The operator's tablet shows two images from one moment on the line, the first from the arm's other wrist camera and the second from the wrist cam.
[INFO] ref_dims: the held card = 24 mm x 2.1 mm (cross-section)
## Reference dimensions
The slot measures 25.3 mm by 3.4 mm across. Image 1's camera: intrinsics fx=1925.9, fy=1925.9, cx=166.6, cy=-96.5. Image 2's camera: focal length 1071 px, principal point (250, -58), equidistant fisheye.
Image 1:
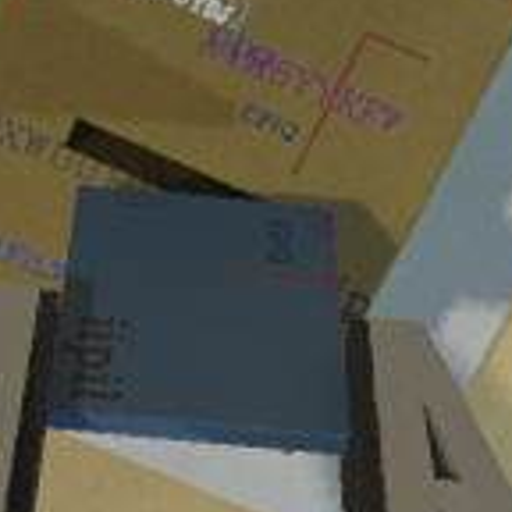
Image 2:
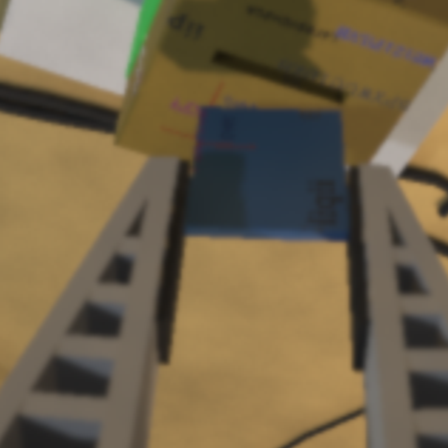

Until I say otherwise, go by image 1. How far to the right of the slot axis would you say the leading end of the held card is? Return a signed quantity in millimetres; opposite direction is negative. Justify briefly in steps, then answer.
Leading end at (204, 204), slot at (187, 183)
Gap along the axis ≈ 7.6 mm
Pushed straight in, it lands at (202, 174)
Its miss has a component of 15.3 px to the right
Scale that way ≈ 10.26 px/mm
Offset = 15.3 / 10.26 = 1.5 mm
Answer: 1.5
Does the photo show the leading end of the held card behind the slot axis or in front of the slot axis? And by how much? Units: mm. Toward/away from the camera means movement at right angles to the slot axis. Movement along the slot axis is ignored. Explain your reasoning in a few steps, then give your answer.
Image 1: leading end at (204, 204), slot at (187, 183)
Image 2: leading end at (270, 112), slot at (281, 77)
Let g be the gap along the axis, d the offset away from image 1's camera, and s the offset to the right in image 1
s ≈ 1.5 mm
In image 1 it looks 2.0 mm out along the axis: 0.37 g + 0.93 d - 0.01 s = 2.0
In image 2 it looks 6.0 mm out along the axis: 0.69 g - 0.71 d + 0.12 s = 6.0
Solving: g = 7.6 mm, d = -0.8 mm
Answer: in front, 0.8 mm
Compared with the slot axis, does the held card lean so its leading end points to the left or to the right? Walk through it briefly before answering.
Leading end at (204, 204)
30 mm back along its center line: (197, 416)
If it were straight, that would be at (215, 350)
The difference has a component of 21.9 px to the left
At about 12.66 px/mm, that's 21.9 / 12.66 = 1.7 mm
Its back end leans asin(1.7 / 30) = 3° that way, so its leading end points to the right
Answer: right
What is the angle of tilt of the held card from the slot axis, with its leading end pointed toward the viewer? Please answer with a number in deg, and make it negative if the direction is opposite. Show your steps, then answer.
If it were straight, the held card would be seen about 22° from end-on
It's seen about 34° from end-on
Its back end leans 34 - 22 = 12° away from the viewer, so its leading end points toward the viewer
Answer: 12
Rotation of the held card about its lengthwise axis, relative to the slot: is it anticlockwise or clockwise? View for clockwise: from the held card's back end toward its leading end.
anticlockwise
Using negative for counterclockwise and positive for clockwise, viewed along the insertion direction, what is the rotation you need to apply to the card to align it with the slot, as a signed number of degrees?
+20°
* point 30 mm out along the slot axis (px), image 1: (194, 319)
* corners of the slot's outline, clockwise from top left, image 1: (77, 116), (311, 220), (296, 249), (62, 146)
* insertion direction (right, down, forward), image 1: [-0.01, -0.23, 0.97]
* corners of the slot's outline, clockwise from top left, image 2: (216, 49), (350, 92), (343, 105), (209, 62)
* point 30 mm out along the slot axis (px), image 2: (271, 211)
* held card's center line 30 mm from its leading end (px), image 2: (266, 226)
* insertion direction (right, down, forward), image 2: [0.07, -0.60, 0.80]
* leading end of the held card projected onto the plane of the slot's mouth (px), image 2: (273, 81)
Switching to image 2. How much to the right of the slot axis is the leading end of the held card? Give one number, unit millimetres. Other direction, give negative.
-1.3
